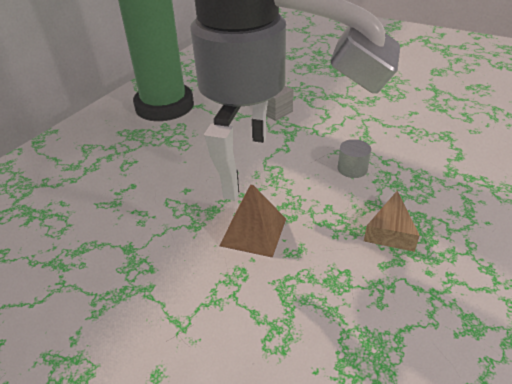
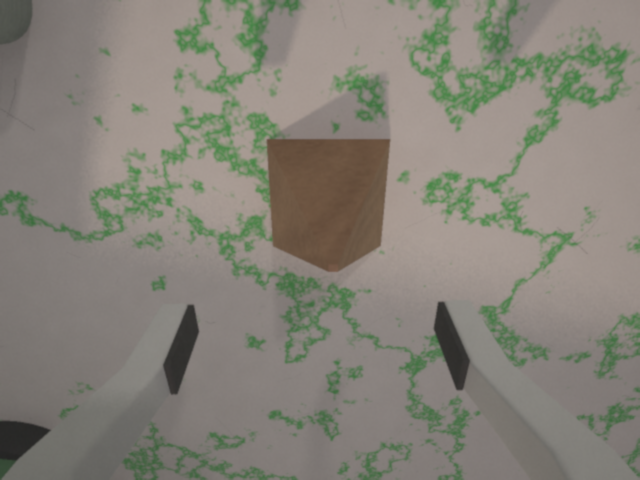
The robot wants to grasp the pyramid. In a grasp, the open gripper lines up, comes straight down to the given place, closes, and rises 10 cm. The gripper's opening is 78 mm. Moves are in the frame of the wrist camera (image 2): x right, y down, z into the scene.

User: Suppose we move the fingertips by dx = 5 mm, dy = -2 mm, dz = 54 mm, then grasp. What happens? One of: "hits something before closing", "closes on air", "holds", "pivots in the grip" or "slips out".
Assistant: closes on air

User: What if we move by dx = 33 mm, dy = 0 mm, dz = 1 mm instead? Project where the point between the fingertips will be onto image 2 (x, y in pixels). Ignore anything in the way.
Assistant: (418, 315)

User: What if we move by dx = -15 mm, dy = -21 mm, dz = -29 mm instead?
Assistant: (256, 253)

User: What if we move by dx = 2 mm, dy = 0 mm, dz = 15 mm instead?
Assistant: (323, 308)

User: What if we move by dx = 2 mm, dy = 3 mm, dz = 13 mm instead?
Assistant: (321, 317)
